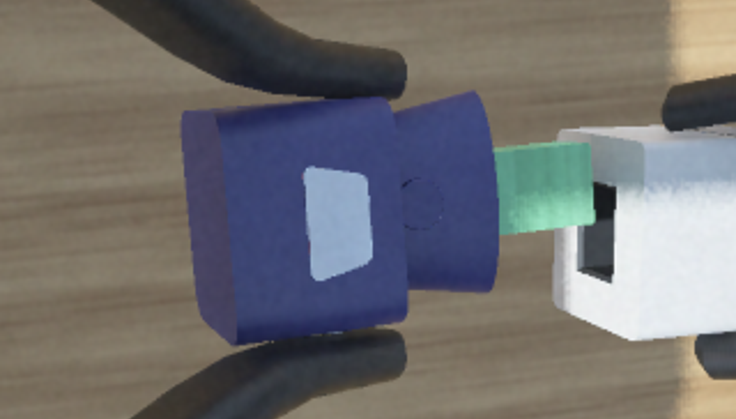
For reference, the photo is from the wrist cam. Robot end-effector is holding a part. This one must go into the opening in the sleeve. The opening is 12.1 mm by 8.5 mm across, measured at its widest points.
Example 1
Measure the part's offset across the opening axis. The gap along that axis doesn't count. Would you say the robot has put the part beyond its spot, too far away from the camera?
No
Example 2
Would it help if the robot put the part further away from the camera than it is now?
Yes
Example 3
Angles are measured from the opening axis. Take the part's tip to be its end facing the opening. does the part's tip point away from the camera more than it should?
no
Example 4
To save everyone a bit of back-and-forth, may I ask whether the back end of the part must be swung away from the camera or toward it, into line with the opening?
Toward
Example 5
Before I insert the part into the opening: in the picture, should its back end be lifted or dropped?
Lifted
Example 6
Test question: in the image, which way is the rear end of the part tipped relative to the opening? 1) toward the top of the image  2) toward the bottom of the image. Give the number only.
2
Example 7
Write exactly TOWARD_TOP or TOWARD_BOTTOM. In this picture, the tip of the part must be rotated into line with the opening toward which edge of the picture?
TOWARD_BOTTOM
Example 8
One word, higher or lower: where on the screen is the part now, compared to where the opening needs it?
higher
